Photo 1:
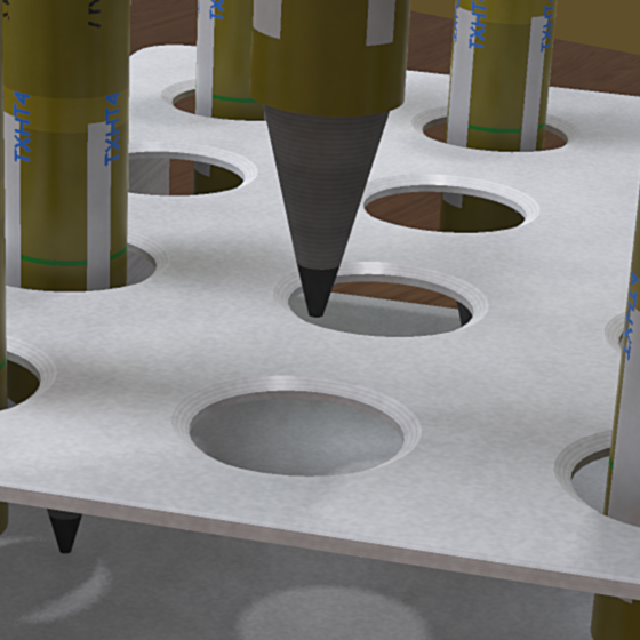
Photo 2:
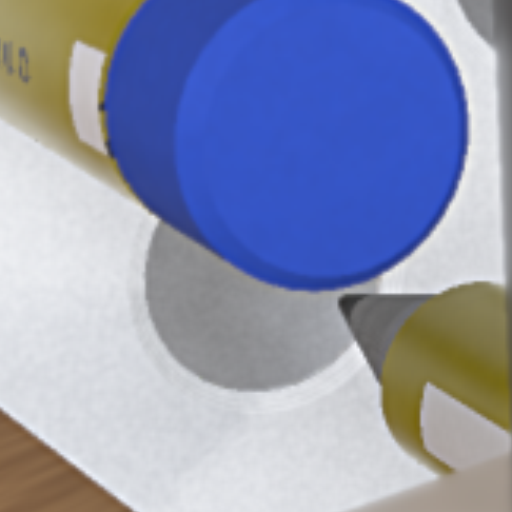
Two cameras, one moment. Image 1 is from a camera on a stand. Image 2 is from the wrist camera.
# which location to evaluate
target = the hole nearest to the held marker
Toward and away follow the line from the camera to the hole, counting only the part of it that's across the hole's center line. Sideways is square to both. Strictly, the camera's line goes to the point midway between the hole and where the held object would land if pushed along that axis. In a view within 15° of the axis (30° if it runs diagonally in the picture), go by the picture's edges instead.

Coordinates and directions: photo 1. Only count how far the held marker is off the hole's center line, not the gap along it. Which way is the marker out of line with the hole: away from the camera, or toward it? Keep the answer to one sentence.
It is out of line away from the camera.

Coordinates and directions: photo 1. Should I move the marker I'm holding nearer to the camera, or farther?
I should move it nearer.

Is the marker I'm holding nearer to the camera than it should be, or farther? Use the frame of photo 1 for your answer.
It's farther than it should be.

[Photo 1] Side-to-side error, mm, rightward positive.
1.4 mm

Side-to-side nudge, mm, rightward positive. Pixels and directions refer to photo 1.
-1.4 mm
